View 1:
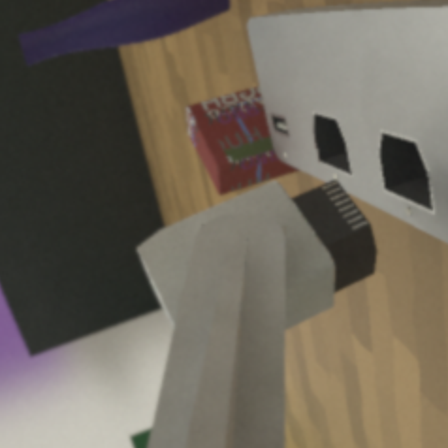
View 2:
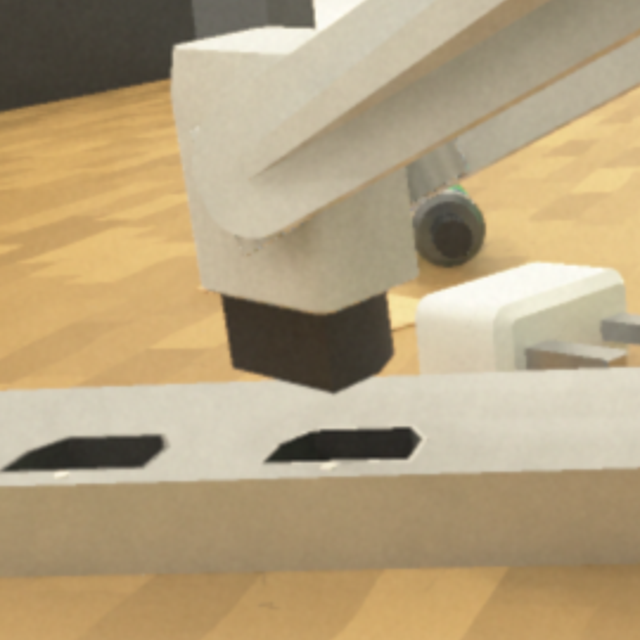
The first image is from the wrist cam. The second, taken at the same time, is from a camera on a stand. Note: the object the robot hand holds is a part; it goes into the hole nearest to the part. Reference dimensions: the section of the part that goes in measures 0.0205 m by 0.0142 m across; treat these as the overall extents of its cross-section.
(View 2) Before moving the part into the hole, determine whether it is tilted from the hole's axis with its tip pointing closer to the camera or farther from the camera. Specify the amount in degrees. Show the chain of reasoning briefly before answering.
If it were straight, the part would be seen about 76° from end-on
It's seen about 70° from end-on
Its rear end leans 76 - 70 = 6° closer to the camera, so its tip points farther from the camera
Answer: Farther, 6°
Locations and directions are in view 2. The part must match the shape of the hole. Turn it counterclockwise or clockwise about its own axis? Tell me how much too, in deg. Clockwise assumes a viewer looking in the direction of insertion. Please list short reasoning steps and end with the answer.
Across its tip, its midline runs from (281, 382) to (359, 348)
Matched to the hole, that would run from (306, 384) to (334, 346)
So it's rolled about 32° clockwise
Answer: Counterclockwise, 32°
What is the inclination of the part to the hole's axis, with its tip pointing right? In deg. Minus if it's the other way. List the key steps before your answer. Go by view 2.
Tip at (321, 364)
30 mm back along its center line: (291, 150)
If it were straight, that would be at (297, 146)
The difference has a component of 6.6 px left
At about 7.71 px/mm, that's 6.6 / 7.71 = 0.9 mm
Its rear end leans asin(0.9 / 30) = 2° that way, so its tip points right
Answer: 2
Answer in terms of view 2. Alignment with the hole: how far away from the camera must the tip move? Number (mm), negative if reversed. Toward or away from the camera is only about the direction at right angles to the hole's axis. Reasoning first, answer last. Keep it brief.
View 2: tip at (321, 364), hole at (348, 444)
View 1: tip at (352, 221), hole at (403, 168)
Let g be the gap along the axis, d the offset away from view 2's camera, and s the offset to the right in view 2
s ≈ -2.6 mm
In view 2 it looks 11.2 mm out along the axis: 0.95 g + 0.3 d = 11.2
In view 1 it looks 7.6 mm across the axis (down is positive): -1.0 d + 0.04 s = 7.6
Solving: g = 14.2 mm, d = -7.7 mm
Answer: 7.7
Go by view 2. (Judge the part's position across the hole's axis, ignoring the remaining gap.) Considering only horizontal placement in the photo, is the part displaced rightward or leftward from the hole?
It's displaced leftward.
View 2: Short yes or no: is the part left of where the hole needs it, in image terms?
Yes
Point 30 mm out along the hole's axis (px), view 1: (279, 208)
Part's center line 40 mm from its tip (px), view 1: (184, 298)
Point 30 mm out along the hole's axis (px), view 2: (327, 240)
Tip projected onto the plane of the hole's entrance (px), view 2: (332, 463)
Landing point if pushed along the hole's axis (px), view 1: (407, 202)
